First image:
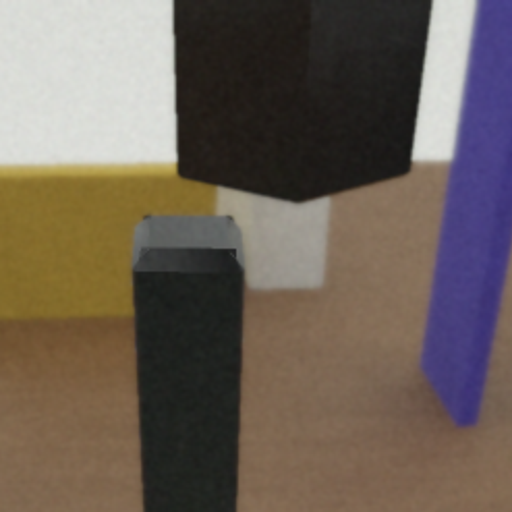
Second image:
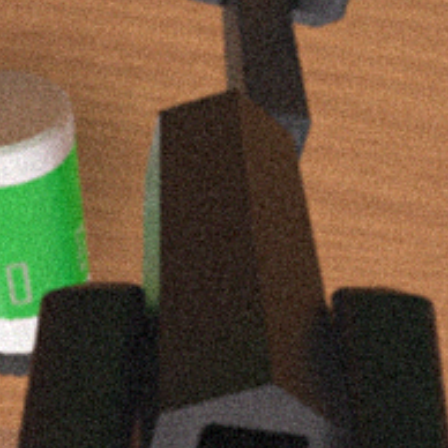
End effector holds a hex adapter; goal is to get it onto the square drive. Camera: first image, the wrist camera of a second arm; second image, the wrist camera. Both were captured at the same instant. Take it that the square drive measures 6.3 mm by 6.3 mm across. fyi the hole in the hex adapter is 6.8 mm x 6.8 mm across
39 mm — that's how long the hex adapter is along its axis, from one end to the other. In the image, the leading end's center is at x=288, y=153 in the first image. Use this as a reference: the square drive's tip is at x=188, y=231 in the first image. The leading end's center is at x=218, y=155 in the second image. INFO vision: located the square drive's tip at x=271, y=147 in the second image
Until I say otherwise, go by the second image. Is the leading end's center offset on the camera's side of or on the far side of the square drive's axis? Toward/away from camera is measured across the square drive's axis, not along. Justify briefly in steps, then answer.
The second image: leading end at x=218, y=155, square drive at x=271, y=147
The first image: leading end at x=288, y=153, square drive at x=188, y=231
Let g be the gap along the axis, d the offset away from the second image's camera, and s the offset to the right in the second image
s ≈ -4.9 mm
In the second image it looks 0.1 mm out along the axis: 0.5 g + 0.86 d + 0.04 s = 0.1
In the first image it looks 3.9 mm out along the axis: 0.92 g + 0.36 d - 0.12 s = 3.9
Solving: g = 4.5 mm, d = -2.3 mm
Final answer: camera's side

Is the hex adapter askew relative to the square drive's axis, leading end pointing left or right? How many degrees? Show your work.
Leading end at x=218, y=155
30 mm back along its center line: x=237, y=374
If it were straight, that would be at x=229, y=382
The difference has a component of 8.7 px right
At about 14.8 px/mm, that's 8.7 / 14.8 = 0.6 mm
Its tail end leans asin(0.6 / 30) = 1° that way, so its leading end points left
Final answer: left, 1°

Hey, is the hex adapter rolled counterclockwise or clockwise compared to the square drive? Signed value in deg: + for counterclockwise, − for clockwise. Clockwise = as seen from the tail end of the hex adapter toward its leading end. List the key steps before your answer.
Across its leading end, its midline runs from x=151, y=143 to x=283, y=167
Matched to the square drive, that would run from x=151, y=143 to x=283, y=168
So it's rolled about 1° counterclockwise
Final answer: 1

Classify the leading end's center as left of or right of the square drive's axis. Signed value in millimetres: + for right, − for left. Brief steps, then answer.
Leading end at x=218, y=155, square drive at x=271, y=147
Gap along the axis ≈ 4.5 mm
Pushed straight on, it lands at x=216, y=130
Its miss has a component of 53.3 px left
Scale that way ≈ 10.82 px/mm
Offset = 53.3 / 10.82 = 4.9 mm
Final answer: -4.9

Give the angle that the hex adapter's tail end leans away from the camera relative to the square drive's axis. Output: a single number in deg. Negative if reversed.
-1

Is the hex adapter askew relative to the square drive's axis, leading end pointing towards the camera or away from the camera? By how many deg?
away, 1°

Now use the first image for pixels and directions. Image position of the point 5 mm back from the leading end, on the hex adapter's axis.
x=293, y=49

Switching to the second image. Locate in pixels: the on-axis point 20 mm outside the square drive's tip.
x=287, y=275

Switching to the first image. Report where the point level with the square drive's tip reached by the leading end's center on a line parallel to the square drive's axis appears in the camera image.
x=283, y=236
